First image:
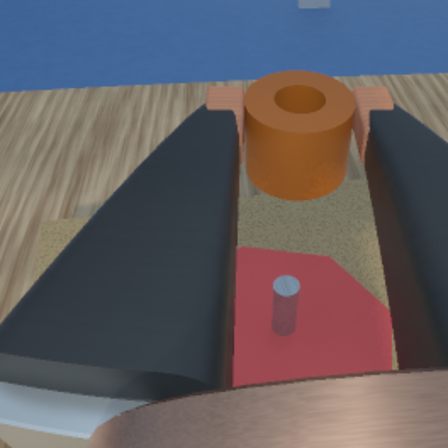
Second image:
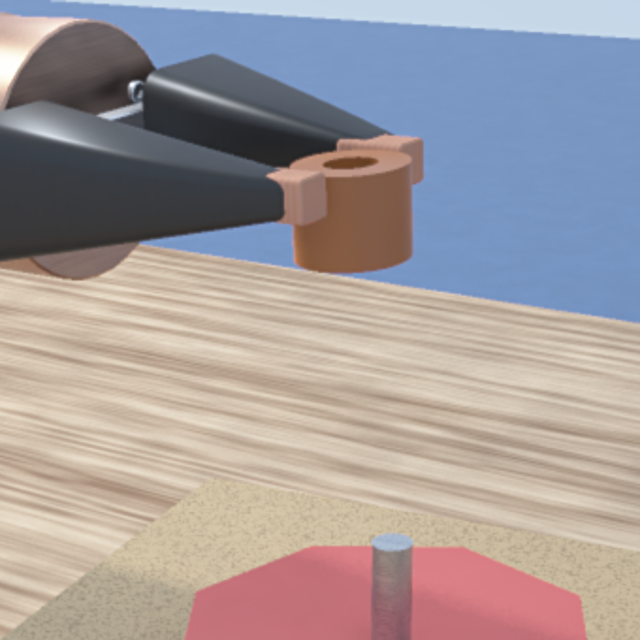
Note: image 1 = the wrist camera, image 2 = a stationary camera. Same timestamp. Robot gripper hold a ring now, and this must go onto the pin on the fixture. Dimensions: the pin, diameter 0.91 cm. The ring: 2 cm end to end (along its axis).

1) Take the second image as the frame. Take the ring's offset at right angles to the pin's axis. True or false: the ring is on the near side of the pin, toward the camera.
False
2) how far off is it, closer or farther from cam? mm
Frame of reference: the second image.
farther, 7.2 mm
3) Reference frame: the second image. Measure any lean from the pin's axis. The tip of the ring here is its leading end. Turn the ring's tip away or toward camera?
away
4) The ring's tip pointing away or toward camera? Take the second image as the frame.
toward
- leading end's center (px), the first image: (296, 165)
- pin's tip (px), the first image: (286, 285)
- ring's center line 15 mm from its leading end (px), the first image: (299, 115)
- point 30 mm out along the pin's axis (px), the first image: (290, 224)
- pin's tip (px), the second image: (392, 542)
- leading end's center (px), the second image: (353, 257)
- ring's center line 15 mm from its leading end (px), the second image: (351, 185)
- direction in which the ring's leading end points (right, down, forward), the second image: [0.10, 0.89, 0.45]
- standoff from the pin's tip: 62.0 mm
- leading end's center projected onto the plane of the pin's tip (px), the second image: (352, 528)
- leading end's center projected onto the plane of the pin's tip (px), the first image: (286, 312)
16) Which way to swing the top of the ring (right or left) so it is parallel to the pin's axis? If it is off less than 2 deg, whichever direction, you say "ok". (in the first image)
ok
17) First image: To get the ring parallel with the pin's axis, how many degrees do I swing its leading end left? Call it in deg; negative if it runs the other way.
0
